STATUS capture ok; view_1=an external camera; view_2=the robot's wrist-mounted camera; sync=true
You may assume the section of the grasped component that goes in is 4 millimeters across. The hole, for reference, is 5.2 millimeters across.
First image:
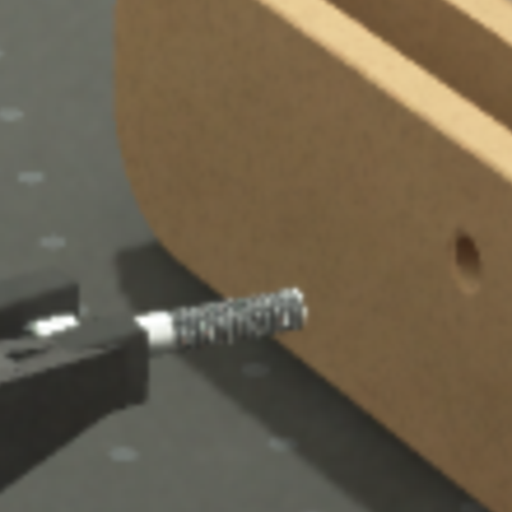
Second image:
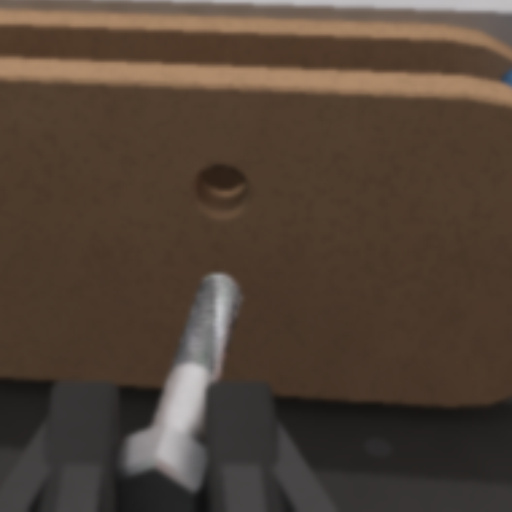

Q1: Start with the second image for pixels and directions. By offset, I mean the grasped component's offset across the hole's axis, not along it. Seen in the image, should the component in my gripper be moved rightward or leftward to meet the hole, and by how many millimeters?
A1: Leftward, 0.9 mm
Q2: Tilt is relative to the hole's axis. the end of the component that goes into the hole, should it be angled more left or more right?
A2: left
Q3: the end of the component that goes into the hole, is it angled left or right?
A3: right
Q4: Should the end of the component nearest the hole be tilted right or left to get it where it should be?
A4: left
